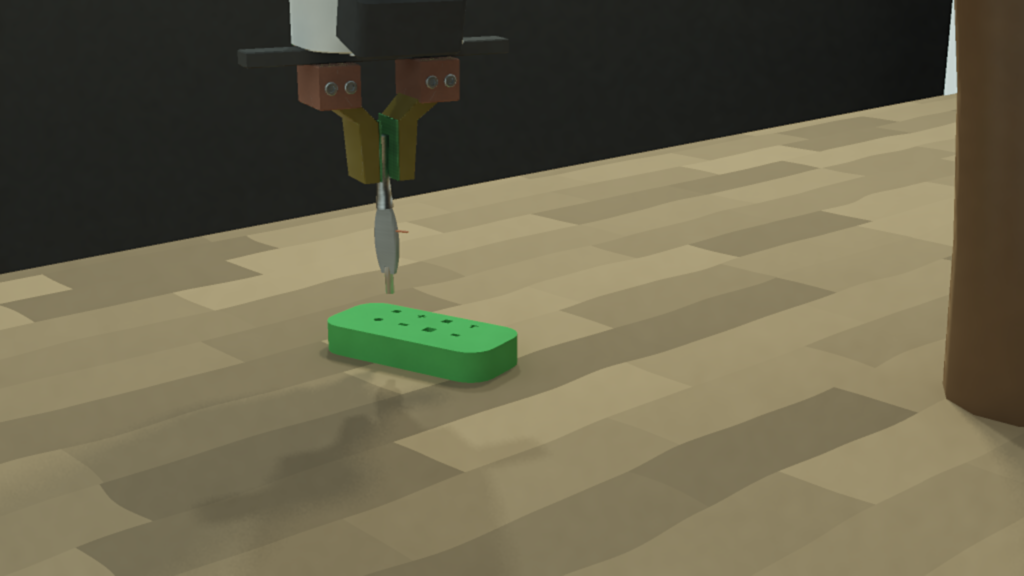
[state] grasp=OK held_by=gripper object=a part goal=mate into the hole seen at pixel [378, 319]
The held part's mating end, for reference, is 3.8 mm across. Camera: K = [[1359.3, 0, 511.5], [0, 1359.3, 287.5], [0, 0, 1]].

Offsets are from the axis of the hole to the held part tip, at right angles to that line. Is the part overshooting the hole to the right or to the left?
right
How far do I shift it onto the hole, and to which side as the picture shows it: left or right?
5.4 mm to the left
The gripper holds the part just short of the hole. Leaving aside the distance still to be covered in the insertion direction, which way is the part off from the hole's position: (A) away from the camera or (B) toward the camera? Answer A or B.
B
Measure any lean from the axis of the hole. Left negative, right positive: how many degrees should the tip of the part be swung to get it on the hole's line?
-2.1°
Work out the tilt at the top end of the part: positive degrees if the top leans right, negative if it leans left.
-2.1°
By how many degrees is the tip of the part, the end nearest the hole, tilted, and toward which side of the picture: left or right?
2.1° to the right
